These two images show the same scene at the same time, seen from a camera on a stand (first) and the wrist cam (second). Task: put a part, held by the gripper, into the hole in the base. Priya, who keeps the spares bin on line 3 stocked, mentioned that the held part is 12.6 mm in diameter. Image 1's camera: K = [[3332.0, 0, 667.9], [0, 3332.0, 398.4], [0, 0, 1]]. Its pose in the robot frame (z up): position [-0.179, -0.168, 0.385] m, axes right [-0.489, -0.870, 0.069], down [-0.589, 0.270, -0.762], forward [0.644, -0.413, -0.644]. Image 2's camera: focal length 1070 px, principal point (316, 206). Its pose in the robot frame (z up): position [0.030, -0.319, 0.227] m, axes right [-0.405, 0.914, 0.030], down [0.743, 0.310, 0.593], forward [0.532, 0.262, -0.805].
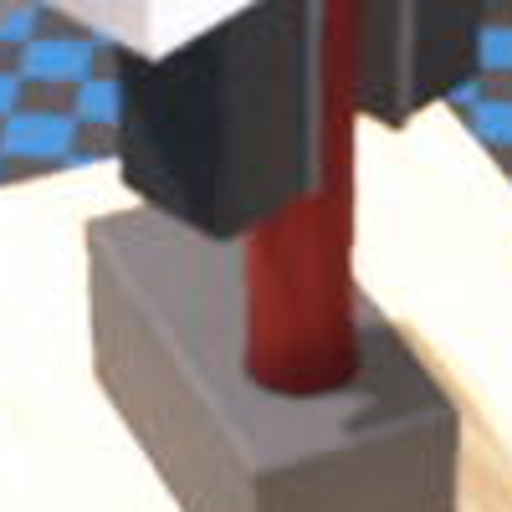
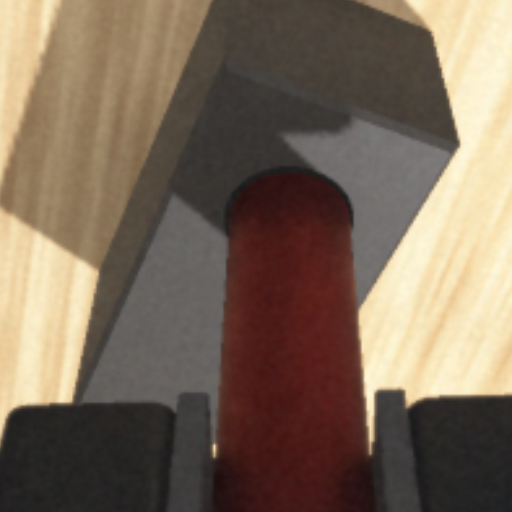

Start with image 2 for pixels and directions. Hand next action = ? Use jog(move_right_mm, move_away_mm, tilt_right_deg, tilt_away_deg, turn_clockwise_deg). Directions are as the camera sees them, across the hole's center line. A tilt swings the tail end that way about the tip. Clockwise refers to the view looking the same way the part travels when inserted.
jog(-0.1, -0.1, 0, 0, 0)
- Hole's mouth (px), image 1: (302, 360)
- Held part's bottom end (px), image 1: (300, 359)
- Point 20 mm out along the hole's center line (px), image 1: (301, 222)
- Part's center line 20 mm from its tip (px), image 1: (300, 221)
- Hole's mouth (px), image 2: (288, 220)
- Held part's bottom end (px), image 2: (289, 222)
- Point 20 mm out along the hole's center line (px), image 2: (290, 354)
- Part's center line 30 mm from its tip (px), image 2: (292, 442)
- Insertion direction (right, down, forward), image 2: [-0.03, -0.59, 0.80]
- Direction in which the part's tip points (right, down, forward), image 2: [-0.03, -0.59, 0.80]
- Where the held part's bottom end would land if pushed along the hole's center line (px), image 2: (289, 221)
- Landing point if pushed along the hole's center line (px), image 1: (300, 360)
